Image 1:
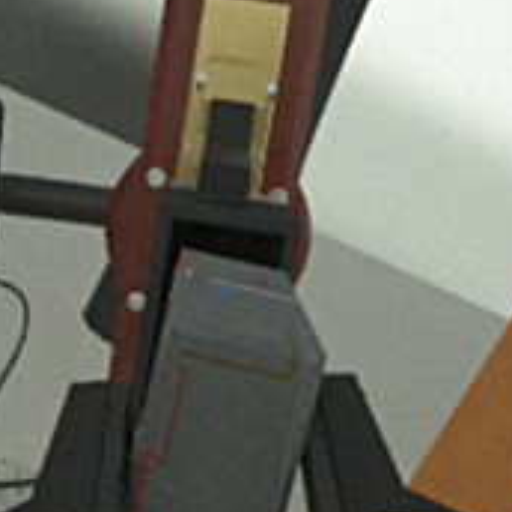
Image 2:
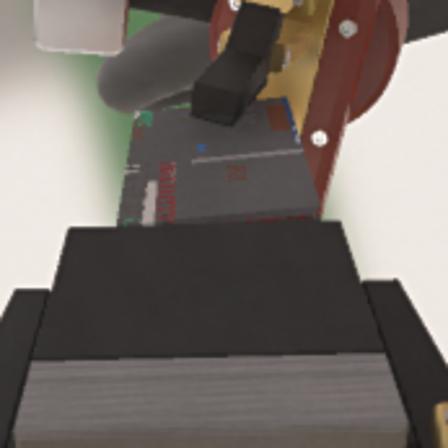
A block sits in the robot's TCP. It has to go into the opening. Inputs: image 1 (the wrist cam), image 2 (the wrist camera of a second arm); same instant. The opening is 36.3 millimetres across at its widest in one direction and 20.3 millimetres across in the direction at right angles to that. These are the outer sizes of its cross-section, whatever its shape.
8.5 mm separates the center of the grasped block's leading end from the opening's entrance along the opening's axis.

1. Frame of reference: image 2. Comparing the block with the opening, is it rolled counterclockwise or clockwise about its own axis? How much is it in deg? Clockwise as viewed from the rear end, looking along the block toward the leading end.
4 degrees clockwise
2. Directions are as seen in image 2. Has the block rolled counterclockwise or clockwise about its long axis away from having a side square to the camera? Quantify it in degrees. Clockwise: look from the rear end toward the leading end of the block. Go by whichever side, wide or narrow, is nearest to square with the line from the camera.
2 degrees clockwise
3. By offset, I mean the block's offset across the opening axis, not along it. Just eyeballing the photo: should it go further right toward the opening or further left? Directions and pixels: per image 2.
It should go further left.
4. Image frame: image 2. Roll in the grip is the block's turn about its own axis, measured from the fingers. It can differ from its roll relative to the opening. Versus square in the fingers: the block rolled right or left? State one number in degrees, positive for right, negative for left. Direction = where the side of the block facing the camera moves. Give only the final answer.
-16
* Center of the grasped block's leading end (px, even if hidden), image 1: (210, 356)
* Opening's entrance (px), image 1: (212, 326)
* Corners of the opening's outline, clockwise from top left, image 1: (171, 216), (286, 235), (251, 433), (140, 415)
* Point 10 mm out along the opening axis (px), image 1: (211, 340)
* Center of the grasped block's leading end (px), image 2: (222, 264)
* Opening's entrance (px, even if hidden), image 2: (205, 292)
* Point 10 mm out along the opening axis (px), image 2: (204, 258)
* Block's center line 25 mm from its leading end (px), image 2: (218, 196)
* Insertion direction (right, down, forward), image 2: [-0.01, 0.44, -0.90]
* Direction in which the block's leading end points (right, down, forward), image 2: [-0.01, 0.43, -0.90]
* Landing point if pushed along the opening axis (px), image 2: (224, 293)
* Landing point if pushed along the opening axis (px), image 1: (210, 343)
